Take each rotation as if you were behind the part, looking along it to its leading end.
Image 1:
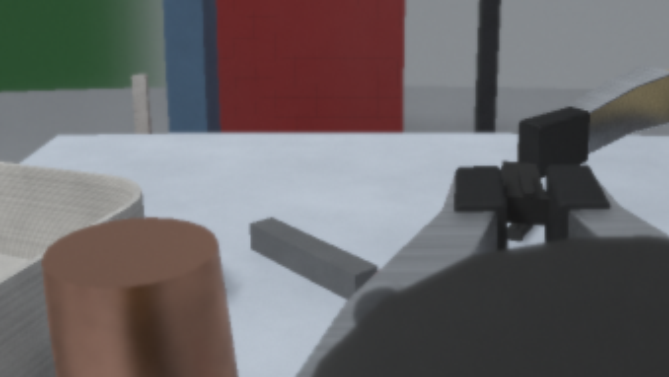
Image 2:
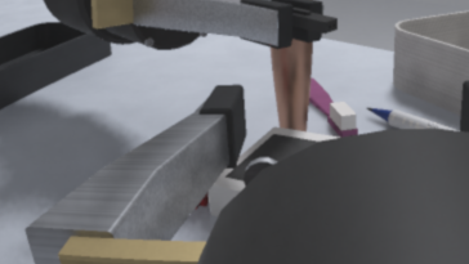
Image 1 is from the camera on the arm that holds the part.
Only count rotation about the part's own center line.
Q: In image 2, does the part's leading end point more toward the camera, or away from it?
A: toward

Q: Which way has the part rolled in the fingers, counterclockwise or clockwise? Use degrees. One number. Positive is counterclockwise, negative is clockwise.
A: -6

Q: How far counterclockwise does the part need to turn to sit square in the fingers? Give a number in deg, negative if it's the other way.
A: 6
